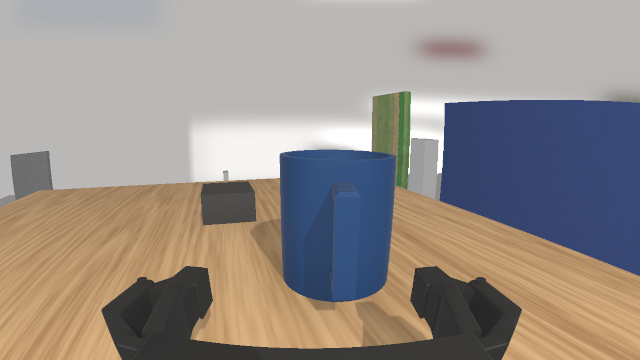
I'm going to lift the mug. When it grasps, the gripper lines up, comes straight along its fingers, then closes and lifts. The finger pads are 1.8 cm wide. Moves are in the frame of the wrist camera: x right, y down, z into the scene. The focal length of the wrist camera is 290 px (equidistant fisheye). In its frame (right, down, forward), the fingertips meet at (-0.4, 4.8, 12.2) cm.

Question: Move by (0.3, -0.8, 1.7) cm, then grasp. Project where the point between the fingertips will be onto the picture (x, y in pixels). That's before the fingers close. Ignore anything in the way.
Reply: (318, 260)

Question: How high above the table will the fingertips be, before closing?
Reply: 4.4 cm

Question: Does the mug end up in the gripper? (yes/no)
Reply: no

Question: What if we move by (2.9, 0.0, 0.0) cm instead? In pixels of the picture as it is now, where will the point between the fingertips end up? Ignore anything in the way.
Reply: (375, 287)

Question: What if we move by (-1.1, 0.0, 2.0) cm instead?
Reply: (291, 274)

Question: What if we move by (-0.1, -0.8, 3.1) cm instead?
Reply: (311, 254)

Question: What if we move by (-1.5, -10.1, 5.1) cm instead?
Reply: (289, 93)
